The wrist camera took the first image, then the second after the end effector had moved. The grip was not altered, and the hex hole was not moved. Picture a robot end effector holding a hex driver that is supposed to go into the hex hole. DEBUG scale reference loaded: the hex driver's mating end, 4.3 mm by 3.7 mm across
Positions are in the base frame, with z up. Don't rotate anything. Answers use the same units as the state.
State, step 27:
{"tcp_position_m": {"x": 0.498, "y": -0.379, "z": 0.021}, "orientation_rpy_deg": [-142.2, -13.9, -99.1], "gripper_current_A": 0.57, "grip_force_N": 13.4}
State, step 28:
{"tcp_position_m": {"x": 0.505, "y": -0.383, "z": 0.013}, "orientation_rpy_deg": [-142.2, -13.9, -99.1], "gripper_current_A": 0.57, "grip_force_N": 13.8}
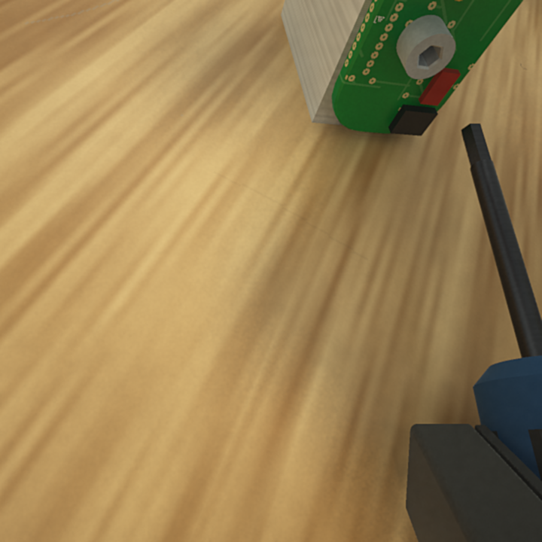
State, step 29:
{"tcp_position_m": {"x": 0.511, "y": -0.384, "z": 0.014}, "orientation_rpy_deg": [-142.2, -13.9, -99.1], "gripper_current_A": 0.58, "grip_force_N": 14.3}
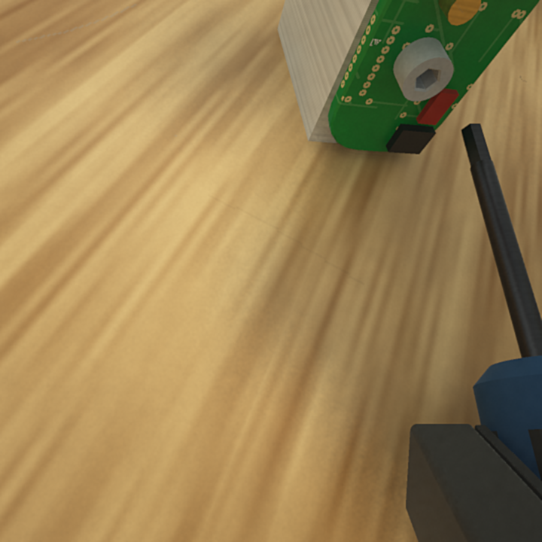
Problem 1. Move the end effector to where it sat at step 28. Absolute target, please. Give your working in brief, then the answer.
Now at {"x": 0.511, "y": -0.384, "z": 0.014}
Move by {"x": -0.006, "y": 0.001, "z": -0.001}
x: 0.511 - 0.006 = 0.505
y: -0.384 + 0.001 = -0.383
z: 0.014 - 0.001 = 0.013
So: {"x": 0.505, "y": -0.383, "z": 0.013}
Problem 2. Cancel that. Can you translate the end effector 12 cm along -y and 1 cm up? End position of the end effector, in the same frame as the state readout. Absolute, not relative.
{"x": 0.511, "y": -0.504, "z": 0.024}
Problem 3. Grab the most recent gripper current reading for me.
0.58 A
